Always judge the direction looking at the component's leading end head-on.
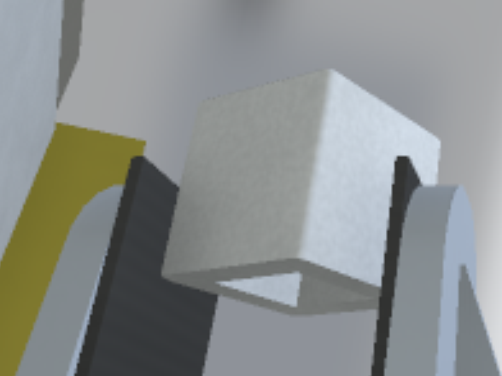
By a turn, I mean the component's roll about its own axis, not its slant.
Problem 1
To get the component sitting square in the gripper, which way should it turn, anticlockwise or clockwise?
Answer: anticlockwise
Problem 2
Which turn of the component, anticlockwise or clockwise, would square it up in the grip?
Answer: anticlockwise
